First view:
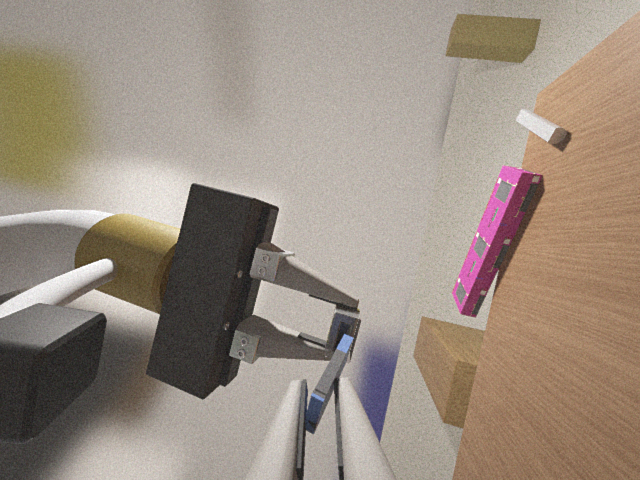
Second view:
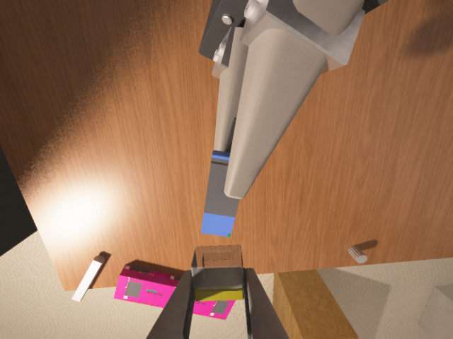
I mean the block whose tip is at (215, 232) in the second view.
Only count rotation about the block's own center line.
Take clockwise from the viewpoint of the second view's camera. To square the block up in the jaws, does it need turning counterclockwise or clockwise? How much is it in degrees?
19° counterclockwise
